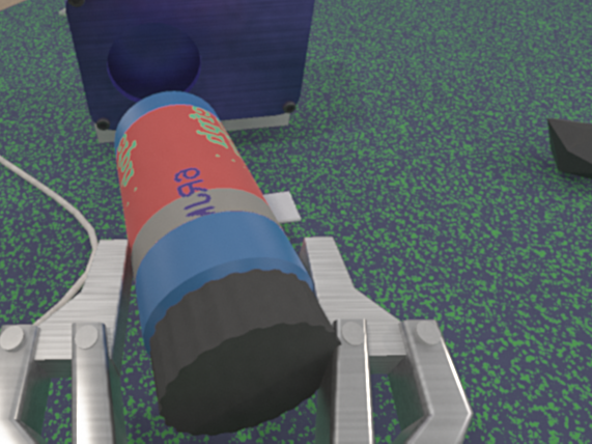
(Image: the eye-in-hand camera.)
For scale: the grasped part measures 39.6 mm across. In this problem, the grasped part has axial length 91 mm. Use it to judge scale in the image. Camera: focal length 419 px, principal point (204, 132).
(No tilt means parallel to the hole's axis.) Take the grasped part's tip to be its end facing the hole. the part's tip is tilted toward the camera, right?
no
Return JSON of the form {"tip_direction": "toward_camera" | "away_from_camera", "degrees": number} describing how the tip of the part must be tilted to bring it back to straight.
{"tip_direction": "toward_camera", "degrees": 6}
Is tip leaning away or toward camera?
away
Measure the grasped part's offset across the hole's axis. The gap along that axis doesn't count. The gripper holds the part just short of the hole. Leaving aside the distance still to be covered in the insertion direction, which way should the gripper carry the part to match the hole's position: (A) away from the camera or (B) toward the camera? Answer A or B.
B
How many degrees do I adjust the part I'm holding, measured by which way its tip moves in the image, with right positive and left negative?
8°
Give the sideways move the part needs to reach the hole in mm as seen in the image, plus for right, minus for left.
-3.0 mm
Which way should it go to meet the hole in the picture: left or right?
Left
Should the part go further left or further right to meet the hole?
left
